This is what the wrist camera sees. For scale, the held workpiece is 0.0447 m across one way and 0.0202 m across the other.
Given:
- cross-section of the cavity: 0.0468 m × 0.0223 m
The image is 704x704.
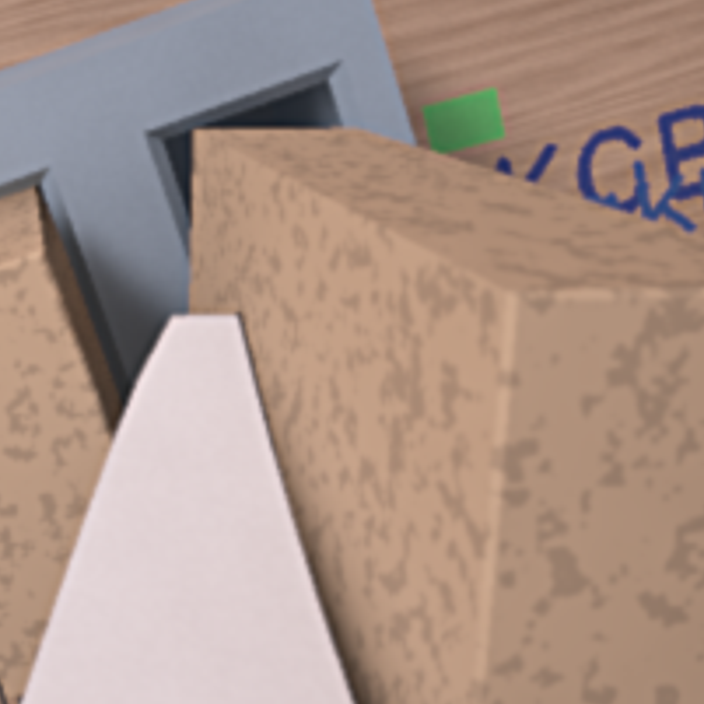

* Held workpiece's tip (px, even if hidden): (268, 307)
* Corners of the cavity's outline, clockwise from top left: (163, 141), (333, 80), (439, 416), (278, 472)
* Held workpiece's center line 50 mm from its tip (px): (449, 477)
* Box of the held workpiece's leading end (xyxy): [186, 131, 354, 475]
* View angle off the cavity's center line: 20°
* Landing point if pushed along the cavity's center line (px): (259, 297)
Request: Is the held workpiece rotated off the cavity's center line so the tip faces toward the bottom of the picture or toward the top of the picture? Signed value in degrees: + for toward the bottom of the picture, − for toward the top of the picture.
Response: -1
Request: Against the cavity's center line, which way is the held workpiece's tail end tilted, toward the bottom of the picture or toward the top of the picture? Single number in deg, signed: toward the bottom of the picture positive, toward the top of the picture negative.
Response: 1
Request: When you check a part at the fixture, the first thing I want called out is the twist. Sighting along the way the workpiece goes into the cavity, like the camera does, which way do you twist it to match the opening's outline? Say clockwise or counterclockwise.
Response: counterclockwise
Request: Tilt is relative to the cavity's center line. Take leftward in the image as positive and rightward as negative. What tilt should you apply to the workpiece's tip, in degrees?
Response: -4°
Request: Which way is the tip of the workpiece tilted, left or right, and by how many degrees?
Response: Left, 4 degrees
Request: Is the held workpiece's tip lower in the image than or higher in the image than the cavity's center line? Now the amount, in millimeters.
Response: Lower, 2 mm
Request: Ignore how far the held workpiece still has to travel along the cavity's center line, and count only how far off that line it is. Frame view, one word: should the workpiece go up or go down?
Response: up
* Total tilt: 4°
